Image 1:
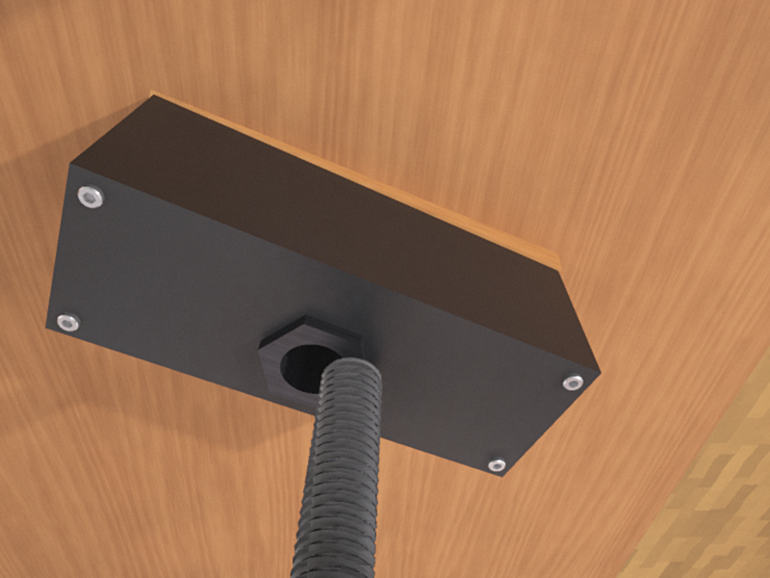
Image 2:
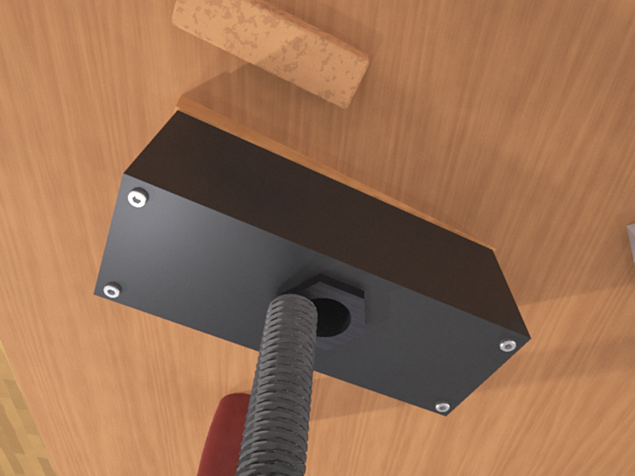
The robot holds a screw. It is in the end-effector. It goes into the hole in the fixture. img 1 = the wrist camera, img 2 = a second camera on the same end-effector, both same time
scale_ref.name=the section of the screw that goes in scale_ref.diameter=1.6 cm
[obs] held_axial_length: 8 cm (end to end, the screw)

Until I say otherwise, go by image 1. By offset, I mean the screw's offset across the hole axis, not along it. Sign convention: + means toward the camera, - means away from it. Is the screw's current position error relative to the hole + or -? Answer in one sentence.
The error is -.

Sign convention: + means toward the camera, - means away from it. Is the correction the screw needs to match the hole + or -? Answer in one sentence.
The correction is +.

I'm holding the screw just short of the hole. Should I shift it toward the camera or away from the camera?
I should shift it toward the camera.

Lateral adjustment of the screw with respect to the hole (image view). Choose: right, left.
Left

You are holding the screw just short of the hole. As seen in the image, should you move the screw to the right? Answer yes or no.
No

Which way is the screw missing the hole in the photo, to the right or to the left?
It's missing it to the right.
